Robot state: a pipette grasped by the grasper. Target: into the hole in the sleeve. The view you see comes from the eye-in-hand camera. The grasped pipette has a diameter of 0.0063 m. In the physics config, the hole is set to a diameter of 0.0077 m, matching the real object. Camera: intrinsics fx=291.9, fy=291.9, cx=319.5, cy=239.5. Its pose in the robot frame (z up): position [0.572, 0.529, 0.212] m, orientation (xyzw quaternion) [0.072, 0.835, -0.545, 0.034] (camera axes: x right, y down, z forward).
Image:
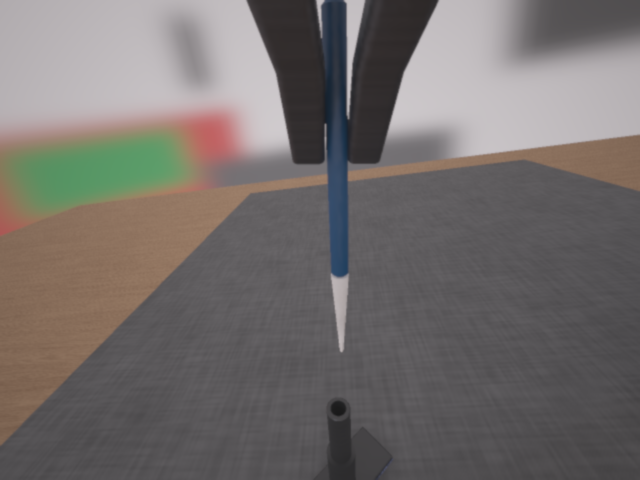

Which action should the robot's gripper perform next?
Shift the pipette 3 mm left and 1 mm toward the camera. Then guide it straight in.
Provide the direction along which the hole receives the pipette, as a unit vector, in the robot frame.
[0.06, -0.09, -0.99]
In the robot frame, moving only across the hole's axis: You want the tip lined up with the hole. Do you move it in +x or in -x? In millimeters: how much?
+x, 3 mm
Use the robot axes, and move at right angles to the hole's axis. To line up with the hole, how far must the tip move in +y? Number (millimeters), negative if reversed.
+1
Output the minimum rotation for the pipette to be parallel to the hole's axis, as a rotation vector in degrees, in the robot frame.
[-2, 1, 0]
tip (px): x=341, y=350
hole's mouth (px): x=338, y=408
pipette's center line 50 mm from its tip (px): x=339, y=244
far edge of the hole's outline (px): x=338, y=400
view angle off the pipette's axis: 42°
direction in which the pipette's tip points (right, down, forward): [0.05, 0.89, 0.45]
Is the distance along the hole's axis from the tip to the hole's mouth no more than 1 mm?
no
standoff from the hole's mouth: 38 mm
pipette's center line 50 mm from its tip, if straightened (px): x=337, y=246
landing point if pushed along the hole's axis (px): x=344, y=406
